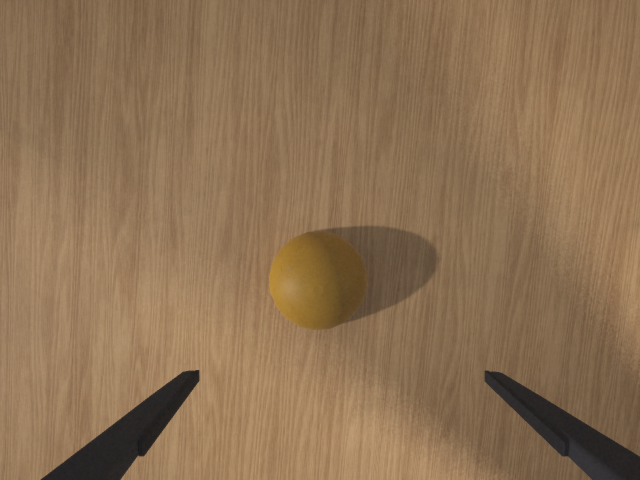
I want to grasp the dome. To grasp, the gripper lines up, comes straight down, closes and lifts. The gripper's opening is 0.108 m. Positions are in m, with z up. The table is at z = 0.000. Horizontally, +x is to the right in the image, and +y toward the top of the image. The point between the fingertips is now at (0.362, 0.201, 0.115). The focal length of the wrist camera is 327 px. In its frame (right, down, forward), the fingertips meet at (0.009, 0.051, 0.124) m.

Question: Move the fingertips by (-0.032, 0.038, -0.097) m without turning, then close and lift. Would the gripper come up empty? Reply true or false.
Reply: true
